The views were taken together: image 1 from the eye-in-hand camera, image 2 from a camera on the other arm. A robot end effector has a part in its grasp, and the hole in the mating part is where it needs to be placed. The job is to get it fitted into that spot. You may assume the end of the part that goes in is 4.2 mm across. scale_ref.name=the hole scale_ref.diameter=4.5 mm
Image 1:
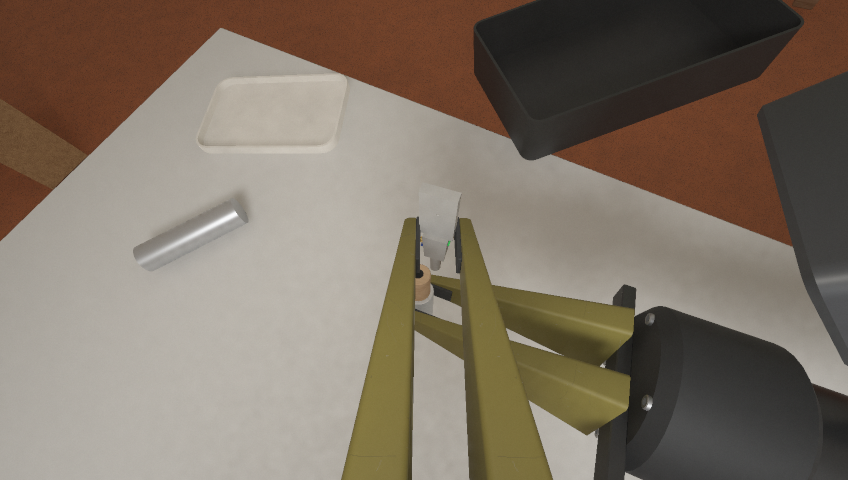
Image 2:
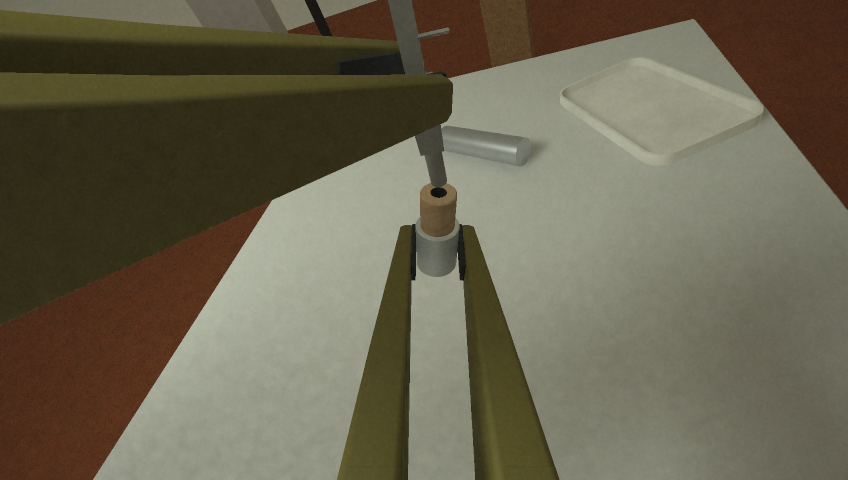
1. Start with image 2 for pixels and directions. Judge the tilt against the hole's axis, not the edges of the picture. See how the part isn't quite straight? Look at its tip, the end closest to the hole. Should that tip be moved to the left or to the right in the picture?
Left

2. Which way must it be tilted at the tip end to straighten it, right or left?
left

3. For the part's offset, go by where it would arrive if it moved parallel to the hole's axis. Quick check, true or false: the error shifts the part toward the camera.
True

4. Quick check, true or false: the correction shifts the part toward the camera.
False

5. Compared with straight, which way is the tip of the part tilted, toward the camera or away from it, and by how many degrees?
Away from the camera, 4.9°

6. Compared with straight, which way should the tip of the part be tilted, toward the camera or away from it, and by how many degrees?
Toward the camera, 4.9°
